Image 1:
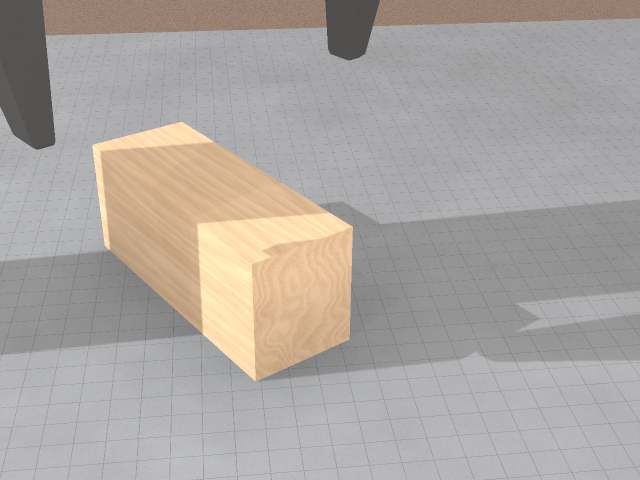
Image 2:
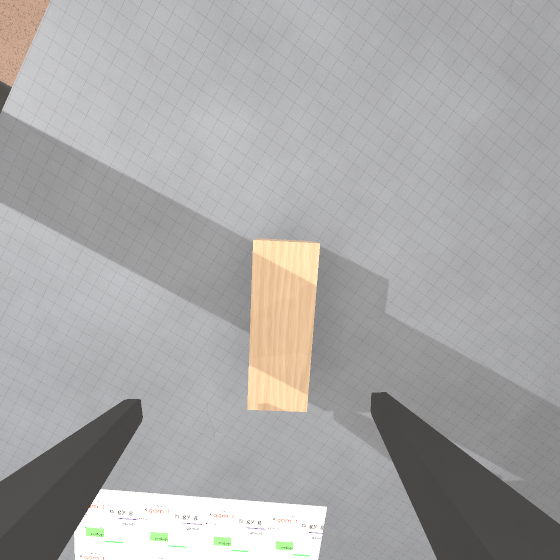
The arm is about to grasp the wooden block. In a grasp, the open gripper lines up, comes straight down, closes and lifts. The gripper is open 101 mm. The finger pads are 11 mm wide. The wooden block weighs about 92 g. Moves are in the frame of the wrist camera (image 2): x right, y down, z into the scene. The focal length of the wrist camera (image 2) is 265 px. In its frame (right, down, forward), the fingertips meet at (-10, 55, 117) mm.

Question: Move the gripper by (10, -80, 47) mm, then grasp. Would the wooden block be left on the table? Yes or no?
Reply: No
